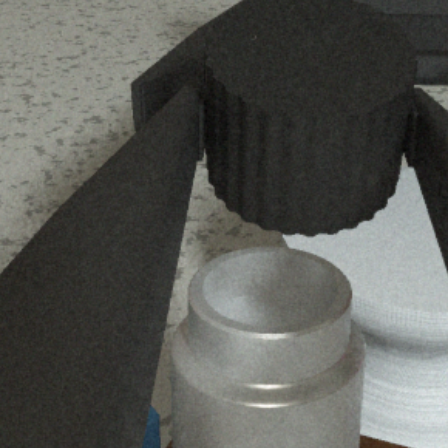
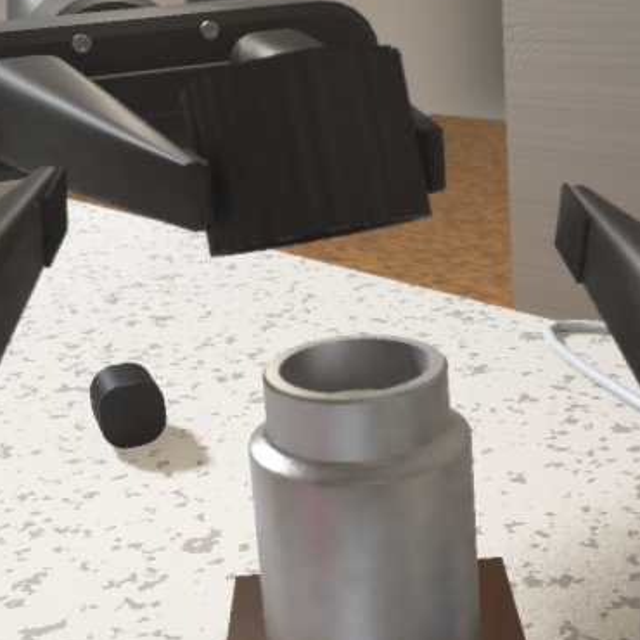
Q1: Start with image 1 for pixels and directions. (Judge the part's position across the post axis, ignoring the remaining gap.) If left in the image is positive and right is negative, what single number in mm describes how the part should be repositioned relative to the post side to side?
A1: +5.8 mm

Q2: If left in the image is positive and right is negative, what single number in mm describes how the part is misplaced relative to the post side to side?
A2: -5.8 mm

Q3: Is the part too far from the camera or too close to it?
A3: Too far from the camera, by 4.2 mm.

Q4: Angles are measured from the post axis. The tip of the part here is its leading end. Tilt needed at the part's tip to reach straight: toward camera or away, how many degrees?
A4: Toward, 18°
